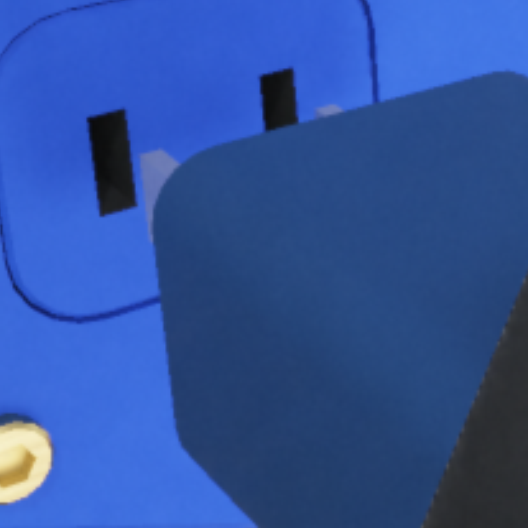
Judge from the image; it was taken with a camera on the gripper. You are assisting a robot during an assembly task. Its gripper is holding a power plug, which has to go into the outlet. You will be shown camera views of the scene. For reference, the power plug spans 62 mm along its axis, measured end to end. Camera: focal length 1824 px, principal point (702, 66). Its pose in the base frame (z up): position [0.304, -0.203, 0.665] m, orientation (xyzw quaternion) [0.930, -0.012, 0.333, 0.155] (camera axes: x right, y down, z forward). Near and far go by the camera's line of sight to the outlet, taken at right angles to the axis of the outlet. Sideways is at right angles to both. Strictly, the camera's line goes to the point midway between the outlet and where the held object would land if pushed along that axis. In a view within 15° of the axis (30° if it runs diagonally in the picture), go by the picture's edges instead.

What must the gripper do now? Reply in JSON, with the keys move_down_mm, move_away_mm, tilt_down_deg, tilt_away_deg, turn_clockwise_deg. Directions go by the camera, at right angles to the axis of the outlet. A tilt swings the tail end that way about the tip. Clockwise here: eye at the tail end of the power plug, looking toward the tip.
{"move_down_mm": 0.1, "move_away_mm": -0.1, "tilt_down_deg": 0, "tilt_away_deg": 0, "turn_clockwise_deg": 0}
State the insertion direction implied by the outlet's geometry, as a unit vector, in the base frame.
[0.00, 0.00, -1.00]
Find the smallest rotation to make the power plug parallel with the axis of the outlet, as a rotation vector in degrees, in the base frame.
[0, 0, 0]
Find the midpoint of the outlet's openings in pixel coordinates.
(199, 140)
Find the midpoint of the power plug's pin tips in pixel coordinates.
(241, 169)
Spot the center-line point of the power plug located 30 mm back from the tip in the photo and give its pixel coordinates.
(473, 341)
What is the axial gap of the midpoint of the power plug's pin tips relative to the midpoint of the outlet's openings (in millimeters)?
6.6 mm
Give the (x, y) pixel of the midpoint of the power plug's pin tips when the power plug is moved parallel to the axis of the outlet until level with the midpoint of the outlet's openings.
(201, 139)
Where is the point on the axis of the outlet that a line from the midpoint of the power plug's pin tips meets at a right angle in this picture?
(239, 169)
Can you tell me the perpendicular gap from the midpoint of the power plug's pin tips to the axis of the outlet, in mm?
0.2 mm
